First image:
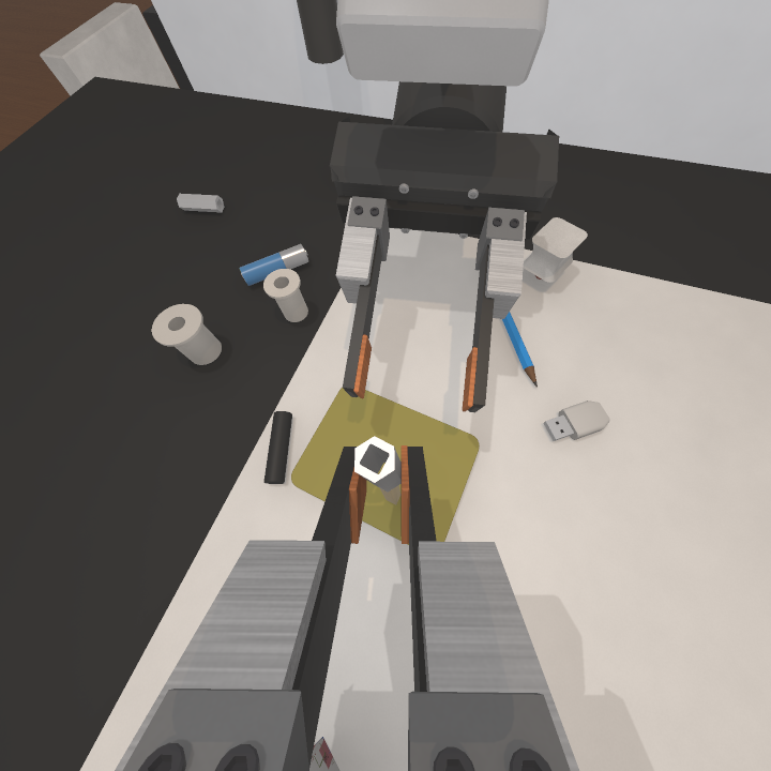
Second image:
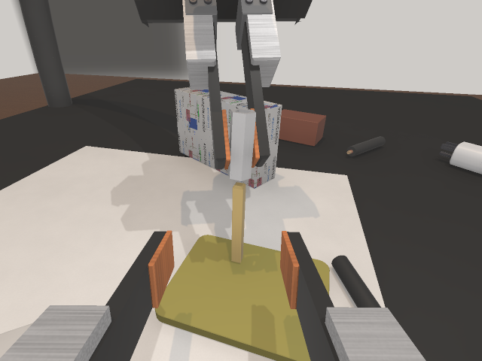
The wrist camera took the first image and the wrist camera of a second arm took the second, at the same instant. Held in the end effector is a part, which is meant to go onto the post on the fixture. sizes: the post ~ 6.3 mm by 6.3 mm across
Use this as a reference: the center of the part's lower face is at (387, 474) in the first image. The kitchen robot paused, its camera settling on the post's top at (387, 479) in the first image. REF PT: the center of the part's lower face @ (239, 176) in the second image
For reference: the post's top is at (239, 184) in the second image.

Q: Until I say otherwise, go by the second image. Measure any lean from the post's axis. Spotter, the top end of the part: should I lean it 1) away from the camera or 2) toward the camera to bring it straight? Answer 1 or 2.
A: 2

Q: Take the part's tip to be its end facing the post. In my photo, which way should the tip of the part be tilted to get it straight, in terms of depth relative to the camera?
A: Away from the camera

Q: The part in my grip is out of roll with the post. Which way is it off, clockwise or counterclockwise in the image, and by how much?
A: Clockwise, by 3.4°.

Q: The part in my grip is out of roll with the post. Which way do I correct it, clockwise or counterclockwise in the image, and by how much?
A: Counterclockwise, by 3.4°.

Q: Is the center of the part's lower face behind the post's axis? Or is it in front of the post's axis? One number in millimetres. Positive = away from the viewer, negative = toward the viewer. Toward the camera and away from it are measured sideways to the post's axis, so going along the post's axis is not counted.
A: -1.2

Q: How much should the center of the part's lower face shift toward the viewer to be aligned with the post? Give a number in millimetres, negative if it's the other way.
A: -1.2

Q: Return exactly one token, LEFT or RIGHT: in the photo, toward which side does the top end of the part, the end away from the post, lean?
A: RIGHT

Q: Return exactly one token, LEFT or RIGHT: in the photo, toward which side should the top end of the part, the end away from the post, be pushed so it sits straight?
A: LEFT
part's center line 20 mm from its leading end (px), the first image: (381, 466)
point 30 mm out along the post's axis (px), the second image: (240, 133)
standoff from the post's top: 5.6 mm
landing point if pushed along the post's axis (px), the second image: (238, 185)
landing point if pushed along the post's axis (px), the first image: (388, 476)

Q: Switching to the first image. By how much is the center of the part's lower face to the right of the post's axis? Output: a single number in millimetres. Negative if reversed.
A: +0.5

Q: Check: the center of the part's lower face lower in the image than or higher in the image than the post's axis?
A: higher

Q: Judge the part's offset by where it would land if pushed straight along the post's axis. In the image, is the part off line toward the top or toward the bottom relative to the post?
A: Toward the top
